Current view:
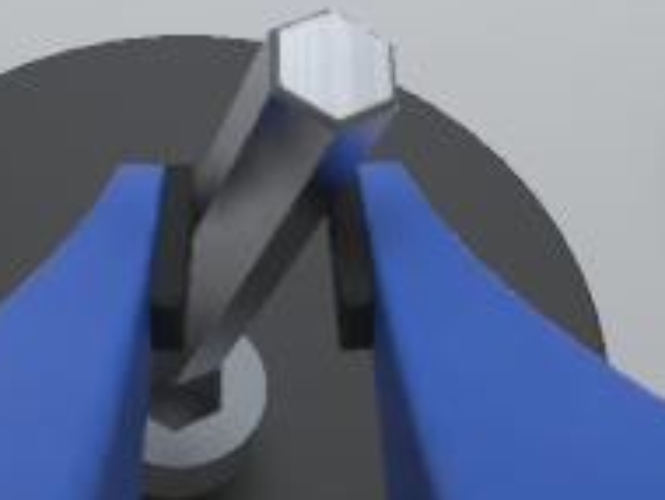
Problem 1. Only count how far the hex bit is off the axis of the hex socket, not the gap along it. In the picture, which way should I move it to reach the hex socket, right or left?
right

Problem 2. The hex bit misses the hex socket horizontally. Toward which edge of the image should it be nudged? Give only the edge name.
right

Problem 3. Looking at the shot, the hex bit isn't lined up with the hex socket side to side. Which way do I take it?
Right

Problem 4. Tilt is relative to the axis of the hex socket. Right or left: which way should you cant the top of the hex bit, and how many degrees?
Left, 9 degrees

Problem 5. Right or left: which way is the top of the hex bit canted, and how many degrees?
Right, 9 degrees
